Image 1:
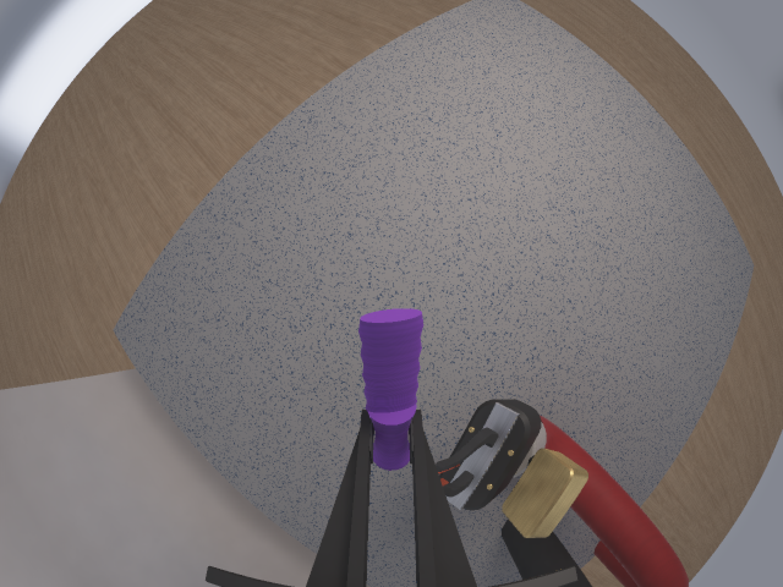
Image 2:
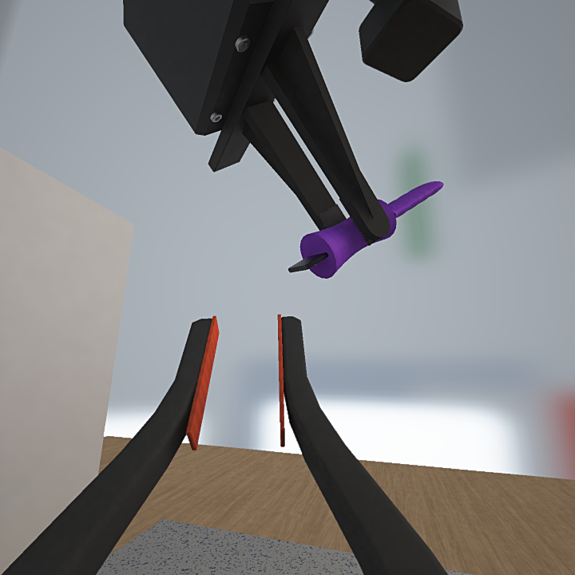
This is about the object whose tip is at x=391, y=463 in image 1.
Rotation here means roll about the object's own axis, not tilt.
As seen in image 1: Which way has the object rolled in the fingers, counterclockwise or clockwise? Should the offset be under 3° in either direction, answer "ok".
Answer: counterclockwise
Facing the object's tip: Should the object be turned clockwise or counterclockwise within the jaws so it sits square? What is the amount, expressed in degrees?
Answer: 10.8° counterclockwise
